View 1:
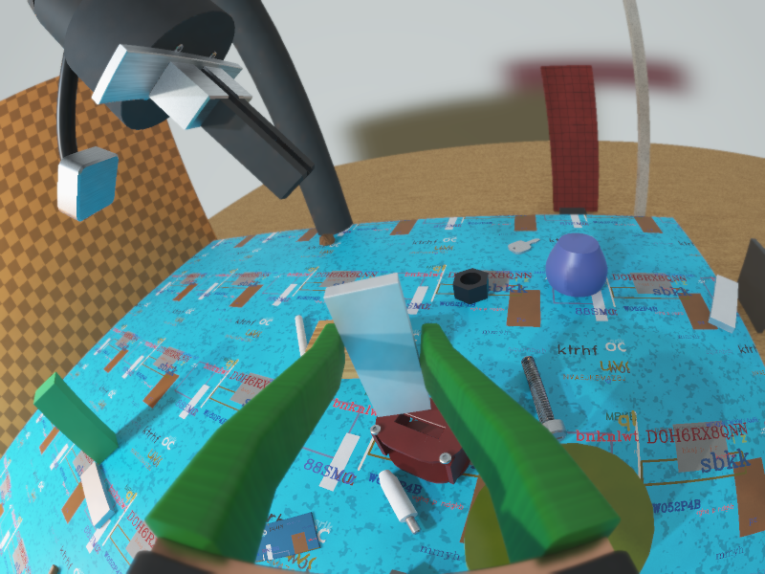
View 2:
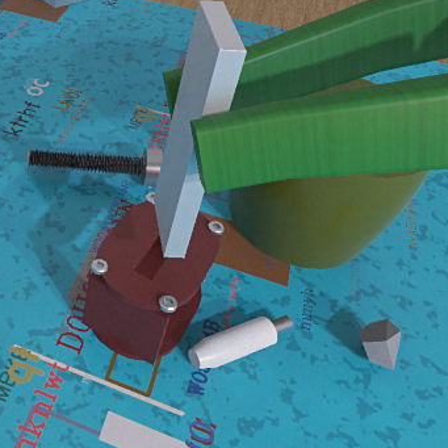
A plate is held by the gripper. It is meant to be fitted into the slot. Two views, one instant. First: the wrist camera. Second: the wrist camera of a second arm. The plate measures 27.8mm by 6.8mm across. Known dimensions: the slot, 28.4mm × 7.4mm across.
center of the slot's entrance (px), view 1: (419, 424)
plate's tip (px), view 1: (404, 408)
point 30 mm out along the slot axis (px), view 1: (409, 394)
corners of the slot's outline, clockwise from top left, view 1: (401, 411), (444, 427), (438, 438), (394, 421)
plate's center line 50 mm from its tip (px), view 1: (380, 341)
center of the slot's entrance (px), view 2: (158, 250)
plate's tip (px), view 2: (167, 227)
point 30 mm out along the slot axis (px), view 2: (173, 192)
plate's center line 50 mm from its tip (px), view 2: (198, 111)
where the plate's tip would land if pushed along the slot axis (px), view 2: (159, 260)
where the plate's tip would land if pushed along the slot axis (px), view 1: (410, 425)
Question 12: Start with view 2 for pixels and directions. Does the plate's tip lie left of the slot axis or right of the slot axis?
right
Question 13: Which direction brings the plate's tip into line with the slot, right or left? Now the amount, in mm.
left, 1.0 mm
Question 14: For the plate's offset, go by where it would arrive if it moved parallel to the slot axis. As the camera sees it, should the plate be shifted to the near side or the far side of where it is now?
the far side
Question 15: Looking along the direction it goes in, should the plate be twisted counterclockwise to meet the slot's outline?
No.
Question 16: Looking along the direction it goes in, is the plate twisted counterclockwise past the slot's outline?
Yes.
